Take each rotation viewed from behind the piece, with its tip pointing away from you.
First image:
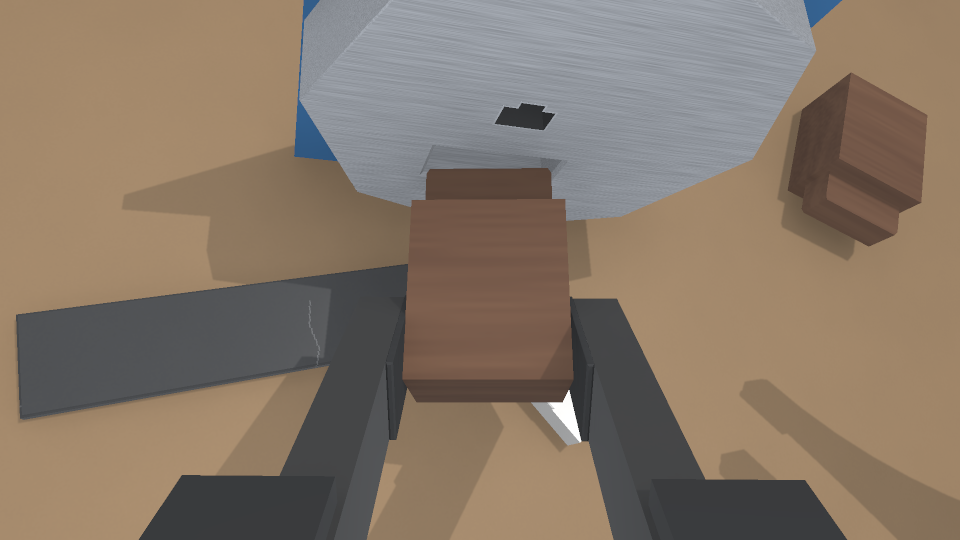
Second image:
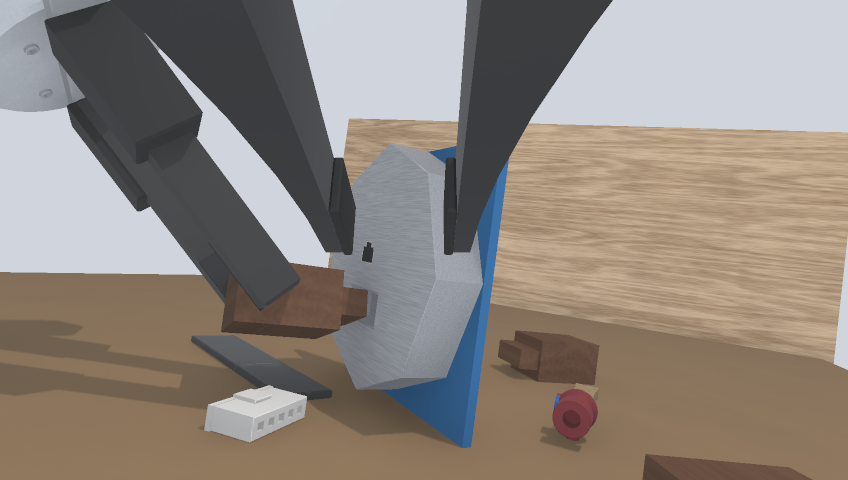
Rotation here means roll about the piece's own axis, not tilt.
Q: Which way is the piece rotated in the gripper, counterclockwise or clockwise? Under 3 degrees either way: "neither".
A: neither
